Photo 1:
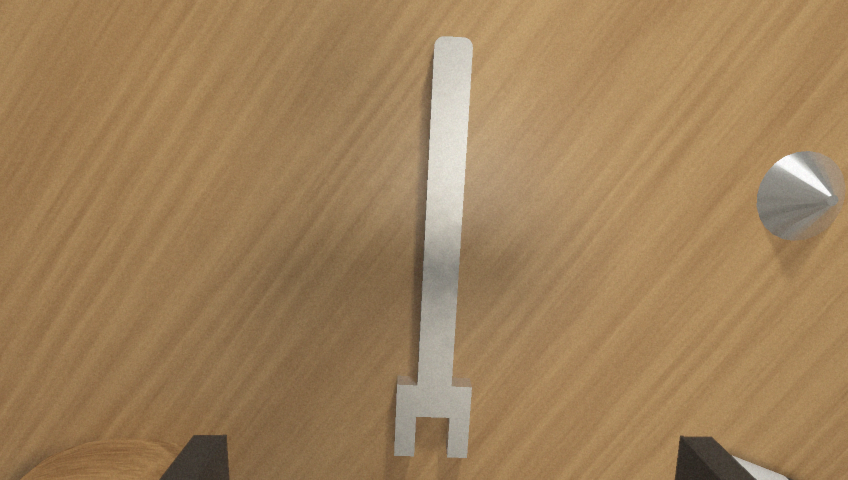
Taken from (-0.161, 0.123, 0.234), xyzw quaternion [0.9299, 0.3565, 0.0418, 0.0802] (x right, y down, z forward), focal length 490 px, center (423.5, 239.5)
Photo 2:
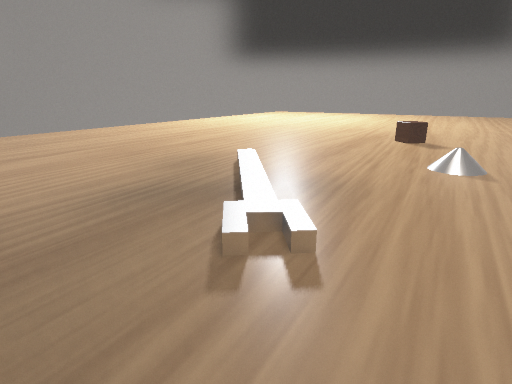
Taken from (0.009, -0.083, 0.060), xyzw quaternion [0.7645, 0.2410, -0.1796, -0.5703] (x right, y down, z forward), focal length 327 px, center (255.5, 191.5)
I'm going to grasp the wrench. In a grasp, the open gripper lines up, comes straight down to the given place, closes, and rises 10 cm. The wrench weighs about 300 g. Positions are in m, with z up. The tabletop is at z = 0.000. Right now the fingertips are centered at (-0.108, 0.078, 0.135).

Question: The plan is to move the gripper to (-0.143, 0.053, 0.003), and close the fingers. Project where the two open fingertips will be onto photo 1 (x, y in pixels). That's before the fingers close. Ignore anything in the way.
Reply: (240, 283) and (447, 285)

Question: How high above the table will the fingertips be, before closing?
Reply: 0.003 m

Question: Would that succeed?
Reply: No
